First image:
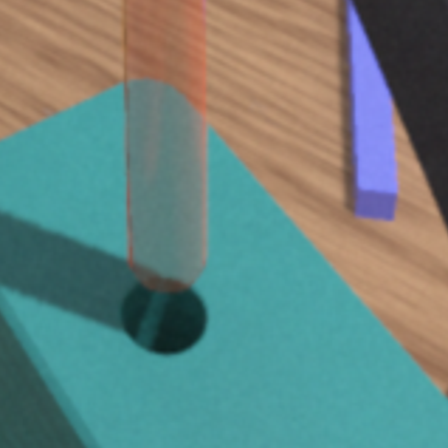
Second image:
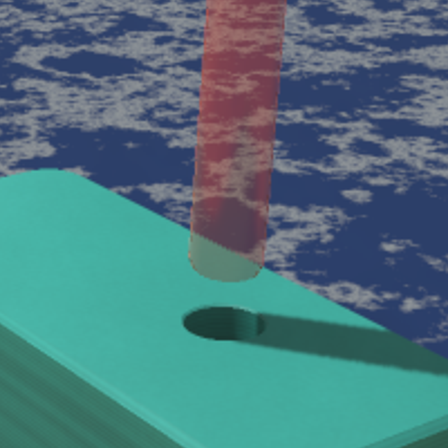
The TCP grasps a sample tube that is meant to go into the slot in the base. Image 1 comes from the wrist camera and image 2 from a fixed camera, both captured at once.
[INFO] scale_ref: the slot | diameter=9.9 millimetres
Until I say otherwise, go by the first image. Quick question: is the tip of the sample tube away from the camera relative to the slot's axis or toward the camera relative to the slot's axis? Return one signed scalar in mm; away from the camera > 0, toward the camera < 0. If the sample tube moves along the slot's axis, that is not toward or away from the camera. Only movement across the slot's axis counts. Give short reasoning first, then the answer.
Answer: The first image: bottom at (167, 262), slot at (163, 313)
The second image: bottom at (225, 266), slot at (224, 321)
Let g be the gap along the axis, d the offset away from the first image's camera, and s the offset to the right in the first image
s ≈ 0.0 mm
In the first image it looks 5.1 mm out along the axis: 0.62 g + 0.79 d = 5.1
In the second image it looks 6.4 mm out along the axis: 0.91 g - 0.42 d - 0.01 s = 6.4
Solving: g = 7.4 mm, d = 0.7 mm
Answer: 0.7

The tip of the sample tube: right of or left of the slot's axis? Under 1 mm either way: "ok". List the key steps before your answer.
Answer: Bottom at (167, 262), slot at (163, 313)
Gap along the axis ≈ 7.3 mm
Pushed straight in, it lands at (164, 308)
Its miss has a component of 0.0 px right
Scale that way ≈ 8.73 px/mm
Offset = 0.0 / 8.73 = 0.0 mm
Answer: ok

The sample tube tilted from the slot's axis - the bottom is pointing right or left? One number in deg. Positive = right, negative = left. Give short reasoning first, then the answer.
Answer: Bottom at (167, 262)
30 mm back along its center line: (164, 45)
If it were straight, that would be at (180, 57)
The difference has a component of 16.5 px left
At about 9.43 px/mm, that's 16.5 / 9.43 = 1.7 mm
Its tail end leans asin(1.7 / 30) = 3° that way, so its bottom points right
Answer: 3

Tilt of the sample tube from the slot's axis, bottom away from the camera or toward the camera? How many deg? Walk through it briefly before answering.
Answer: If it were straight, the sample tube would be seen about 40° from end-on
It's seen about 43° from end-on
Its tail end leans 43 - 40 = 3° away from the camera, so its bottom points toward the camera
Answer: 3° toward
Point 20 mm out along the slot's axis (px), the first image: (172, 184)
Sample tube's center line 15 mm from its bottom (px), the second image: (234, 148)
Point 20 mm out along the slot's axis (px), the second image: (226, 162)
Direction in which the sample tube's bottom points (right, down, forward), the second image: [-0.05, 0.97, 0.25]
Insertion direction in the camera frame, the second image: [0.01, 0.98, 0.20]
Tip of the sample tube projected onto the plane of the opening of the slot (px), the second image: (224, 324)
